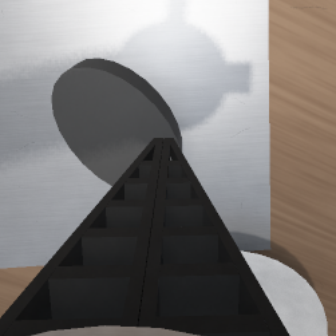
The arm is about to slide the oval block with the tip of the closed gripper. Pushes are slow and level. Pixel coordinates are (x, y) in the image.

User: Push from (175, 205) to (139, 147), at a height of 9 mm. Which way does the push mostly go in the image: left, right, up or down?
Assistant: up

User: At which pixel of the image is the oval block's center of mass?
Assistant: (122, 126)

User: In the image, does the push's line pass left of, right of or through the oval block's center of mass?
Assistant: Through it

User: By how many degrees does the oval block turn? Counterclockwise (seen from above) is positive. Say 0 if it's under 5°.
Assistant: 0
